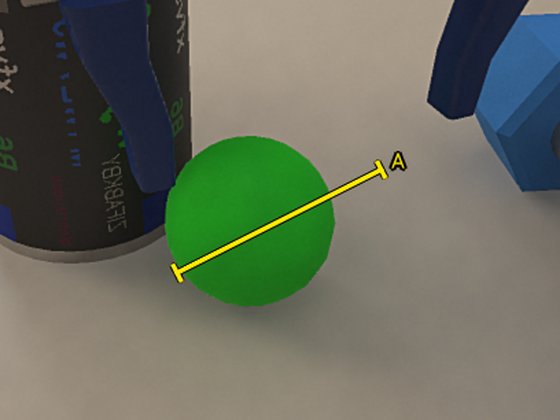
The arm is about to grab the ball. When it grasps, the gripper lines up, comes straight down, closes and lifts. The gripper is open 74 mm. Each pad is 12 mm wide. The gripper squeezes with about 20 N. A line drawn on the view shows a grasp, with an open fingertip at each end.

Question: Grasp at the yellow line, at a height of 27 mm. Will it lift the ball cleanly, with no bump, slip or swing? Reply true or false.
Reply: true
